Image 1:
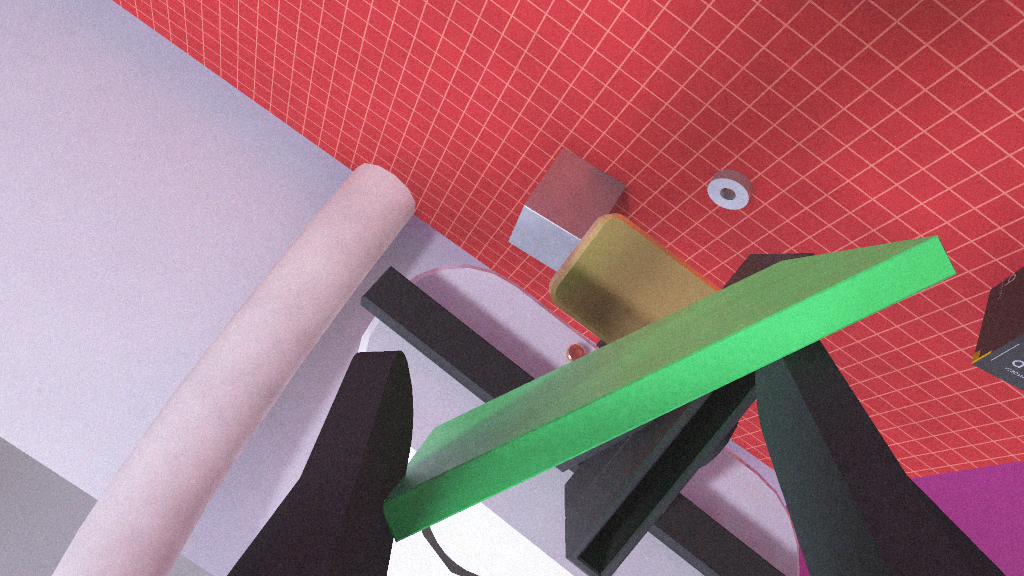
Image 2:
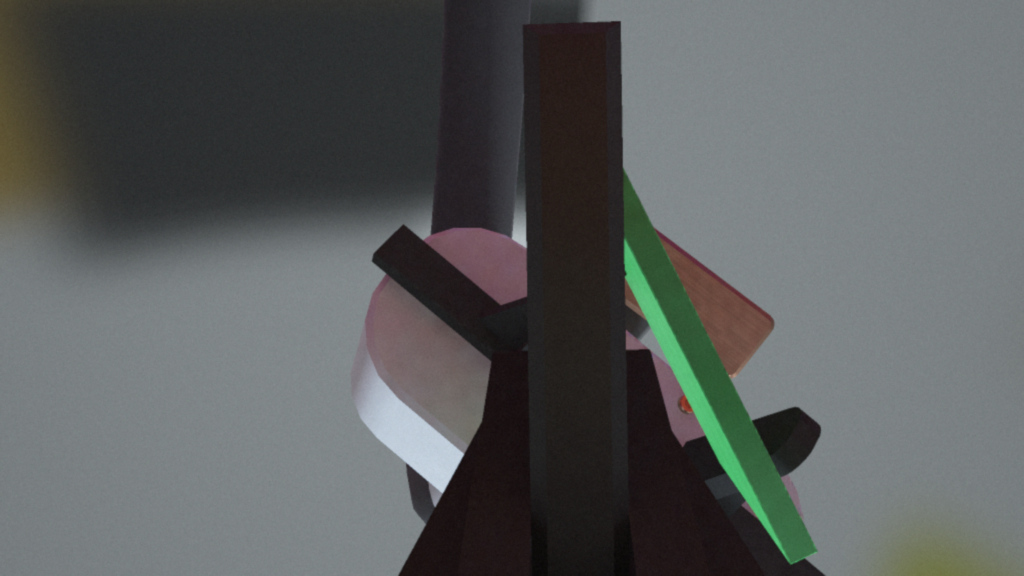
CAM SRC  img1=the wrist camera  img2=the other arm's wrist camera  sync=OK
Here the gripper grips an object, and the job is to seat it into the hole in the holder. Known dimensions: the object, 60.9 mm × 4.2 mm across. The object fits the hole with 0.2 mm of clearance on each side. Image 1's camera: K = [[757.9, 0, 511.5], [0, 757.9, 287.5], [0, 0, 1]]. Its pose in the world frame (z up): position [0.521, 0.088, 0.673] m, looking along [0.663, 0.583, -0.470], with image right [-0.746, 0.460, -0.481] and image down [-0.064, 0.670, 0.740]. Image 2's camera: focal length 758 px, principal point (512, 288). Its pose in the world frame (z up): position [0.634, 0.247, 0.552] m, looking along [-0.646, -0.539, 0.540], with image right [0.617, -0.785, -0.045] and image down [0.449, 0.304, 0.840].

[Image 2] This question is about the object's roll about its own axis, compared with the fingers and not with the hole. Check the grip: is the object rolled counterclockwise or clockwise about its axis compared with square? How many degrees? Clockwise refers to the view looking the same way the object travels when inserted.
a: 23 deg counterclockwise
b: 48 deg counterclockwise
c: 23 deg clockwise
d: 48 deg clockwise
a

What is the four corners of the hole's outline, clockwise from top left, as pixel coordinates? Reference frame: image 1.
(815, 266), (837, 284), (600, 574), (579, 557)

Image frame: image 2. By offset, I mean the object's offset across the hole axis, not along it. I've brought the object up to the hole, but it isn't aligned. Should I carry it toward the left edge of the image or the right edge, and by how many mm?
The left edge, 19.2 mm

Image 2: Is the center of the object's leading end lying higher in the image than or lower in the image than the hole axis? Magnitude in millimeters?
0.1 mm lower

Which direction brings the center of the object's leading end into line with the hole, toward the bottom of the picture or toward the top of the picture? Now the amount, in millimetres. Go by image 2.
0.1 mm up

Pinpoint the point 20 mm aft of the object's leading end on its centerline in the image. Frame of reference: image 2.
(682, 344)

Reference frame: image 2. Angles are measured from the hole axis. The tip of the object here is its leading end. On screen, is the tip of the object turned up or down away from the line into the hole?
down

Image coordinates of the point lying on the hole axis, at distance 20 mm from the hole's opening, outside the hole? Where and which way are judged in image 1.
(734, 455)

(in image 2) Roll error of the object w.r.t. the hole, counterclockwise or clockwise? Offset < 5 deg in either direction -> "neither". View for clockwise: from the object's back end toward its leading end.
Clockwise

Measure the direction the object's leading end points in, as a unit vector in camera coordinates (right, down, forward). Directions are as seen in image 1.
[0.02, 0.02, 1.00]

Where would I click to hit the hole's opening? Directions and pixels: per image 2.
(568, 368)

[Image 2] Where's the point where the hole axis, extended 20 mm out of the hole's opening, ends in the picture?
(566, 353)

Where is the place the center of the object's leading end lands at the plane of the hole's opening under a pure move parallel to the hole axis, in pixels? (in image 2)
(713, 370)

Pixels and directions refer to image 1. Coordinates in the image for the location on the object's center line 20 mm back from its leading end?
(630, 366)

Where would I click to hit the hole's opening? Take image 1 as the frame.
(706, 423)

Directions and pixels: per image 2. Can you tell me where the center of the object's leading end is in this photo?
(707, 366)

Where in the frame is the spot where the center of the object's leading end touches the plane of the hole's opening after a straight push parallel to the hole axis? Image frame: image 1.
(611, 353)

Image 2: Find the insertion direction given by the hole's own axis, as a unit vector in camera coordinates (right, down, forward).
[-0.06, 0.01, -1.00]

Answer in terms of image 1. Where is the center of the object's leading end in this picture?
(613, 356)

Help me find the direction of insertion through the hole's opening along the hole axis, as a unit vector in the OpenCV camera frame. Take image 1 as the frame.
[0.06, -0.04, 1.00]

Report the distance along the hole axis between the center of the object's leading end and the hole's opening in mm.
4.1 mm

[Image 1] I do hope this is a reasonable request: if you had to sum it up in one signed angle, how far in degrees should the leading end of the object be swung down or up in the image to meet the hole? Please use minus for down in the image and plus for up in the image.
+3°

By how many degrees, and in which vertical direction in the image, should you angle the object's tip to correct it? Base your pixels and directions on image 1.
3° up

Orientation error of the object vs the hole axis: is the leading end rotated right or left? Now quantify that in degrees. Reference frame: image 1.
3 deg left
